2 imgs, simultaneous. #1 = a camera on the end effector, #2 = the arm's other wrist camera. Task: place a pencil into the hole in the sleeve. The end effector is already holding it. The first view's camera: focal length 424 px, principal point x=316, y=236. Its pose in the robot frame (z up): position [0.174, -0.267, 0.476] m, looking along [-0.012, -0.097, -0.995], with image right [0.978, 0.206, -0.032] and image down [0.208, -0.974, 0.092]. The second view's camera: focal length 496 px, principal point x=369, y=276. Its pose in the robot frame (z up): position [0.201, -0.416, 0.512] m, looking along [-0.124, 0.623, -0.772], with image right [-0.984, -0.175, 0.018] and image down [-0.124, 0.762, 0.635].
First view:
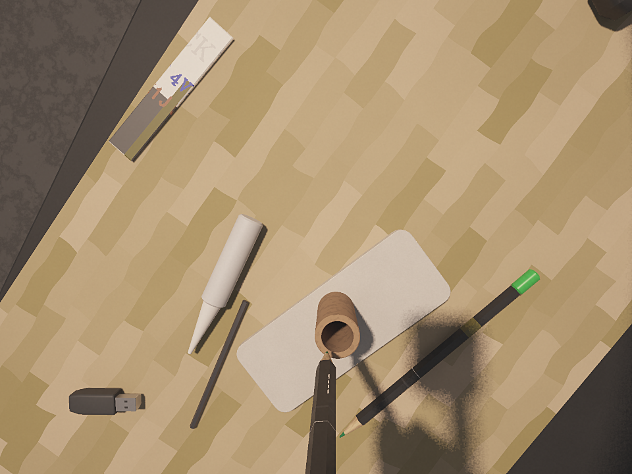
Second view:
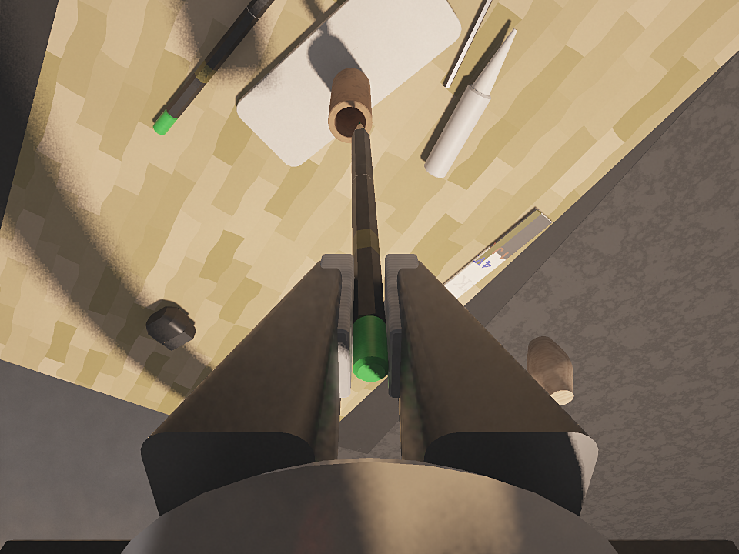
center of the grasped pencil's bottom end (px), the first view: x=326, y=352
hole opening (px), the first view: x=337, y=337
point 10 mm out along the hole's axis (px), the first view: x=337, y=344
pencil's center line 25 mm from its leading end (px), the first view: x=325, y=379
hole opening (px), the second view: x=350, y=122
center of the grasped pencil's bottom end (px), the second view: x=359, y=123
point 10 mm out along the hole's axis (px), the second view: x=349, y=131
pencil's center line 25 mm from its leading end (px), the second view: x=360, y=145
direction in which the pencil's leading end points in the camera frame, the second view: [-0.03, -0.61, 0.80]
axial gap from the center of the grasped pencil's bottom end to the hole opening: 9.4 mm
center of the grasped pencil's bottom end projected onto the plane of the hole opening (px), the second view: x=359, y=114
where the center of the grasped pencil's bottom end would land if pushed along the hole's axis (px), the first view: x=327, y=344

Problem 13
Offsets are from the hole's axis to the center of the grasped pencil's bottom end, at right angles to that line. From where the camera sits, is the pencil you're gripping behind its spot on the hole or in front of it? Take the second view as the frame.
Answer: In front

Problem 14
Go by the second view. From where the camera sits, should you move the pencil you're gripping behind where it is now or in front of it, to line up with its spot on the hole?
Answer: Behind

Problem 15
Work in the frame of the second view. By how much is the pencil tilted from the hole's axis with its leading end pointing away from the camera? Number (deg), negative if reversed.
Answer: 2

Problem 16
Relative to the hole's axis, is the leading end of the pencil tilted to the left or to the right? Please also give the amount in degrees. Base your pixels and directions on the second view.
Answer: 1 deg left
